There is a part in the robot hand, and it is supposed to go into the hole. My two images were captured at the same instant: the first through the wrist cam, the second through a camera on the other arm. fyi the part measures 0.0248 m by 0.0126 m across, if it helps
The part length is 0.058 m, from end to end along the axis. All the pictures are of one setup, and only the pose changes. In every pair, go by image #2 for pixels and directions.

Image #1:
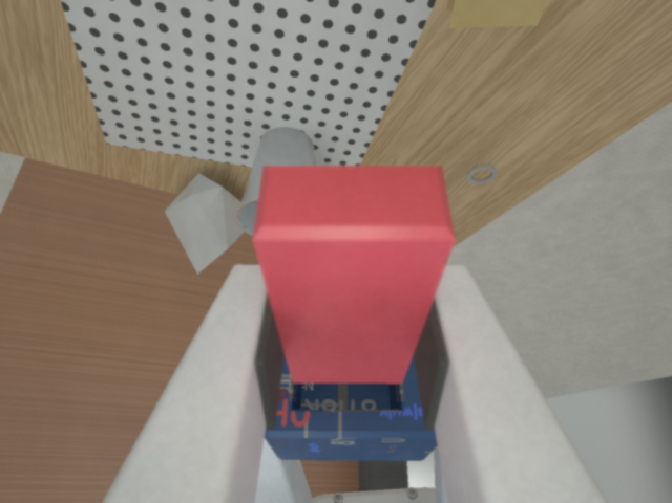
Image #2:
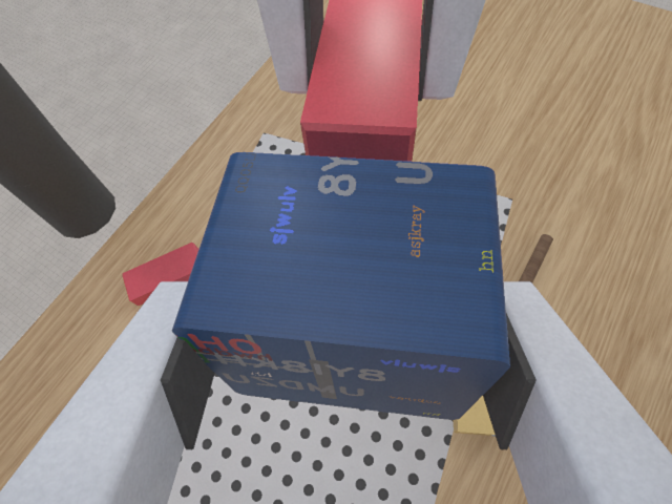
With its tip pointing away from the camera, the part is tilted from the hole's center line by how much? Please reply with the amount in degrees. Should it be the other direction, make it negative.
0

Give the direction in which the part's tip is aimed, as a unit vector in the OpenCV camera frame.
[-0.12, 0.85, -0.51]

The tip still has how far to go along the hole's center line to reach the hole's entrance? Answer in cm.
1.47 cm

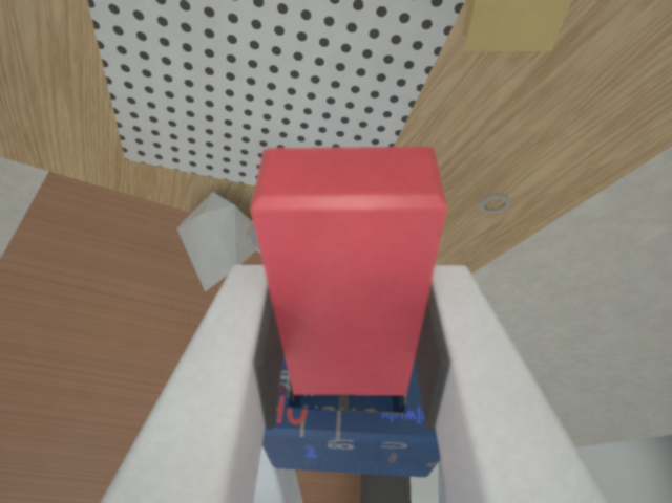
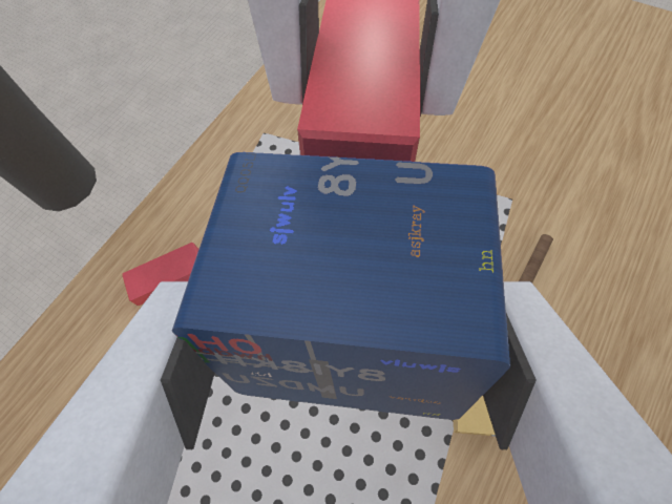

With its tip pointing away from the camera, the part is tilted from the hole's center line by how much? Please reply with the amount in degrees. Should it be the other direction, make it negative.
-3

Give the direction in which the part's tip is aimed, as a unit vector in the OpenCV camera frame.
[-0.10, 0.83, -0.55]

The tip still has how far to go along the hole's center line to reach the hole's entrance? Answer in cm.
0.96 cm

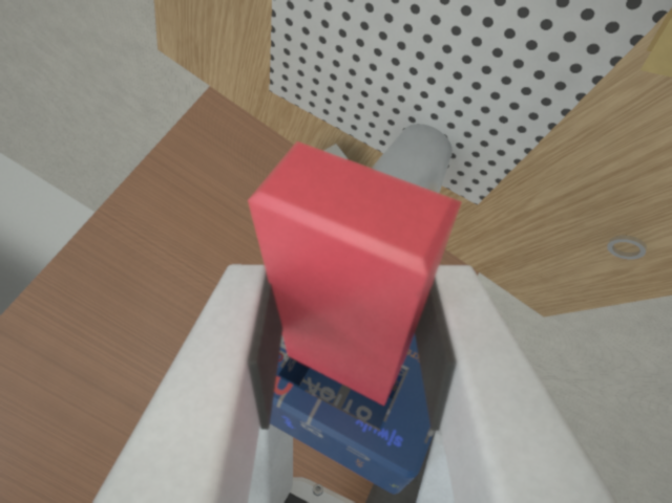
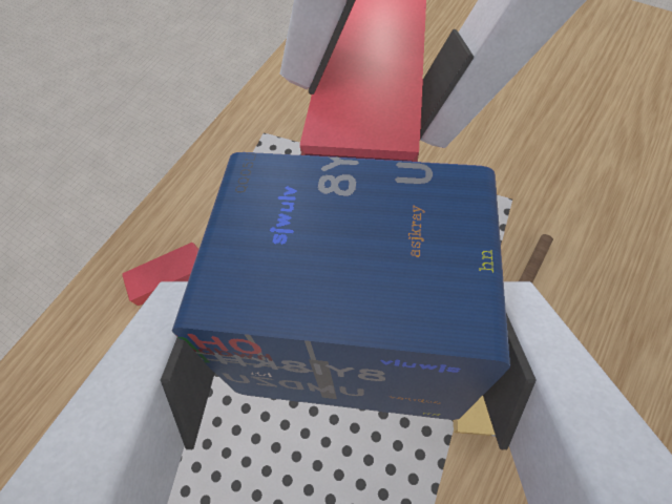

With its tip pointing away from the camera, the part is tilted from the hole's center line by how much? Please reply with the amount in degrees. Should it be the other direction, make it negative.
0

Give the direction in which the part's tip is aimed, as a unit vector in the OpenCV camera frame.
[-0.13, 0.85, -0.51]

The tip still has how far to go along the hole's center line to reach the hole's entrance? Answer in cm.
0.87 cm
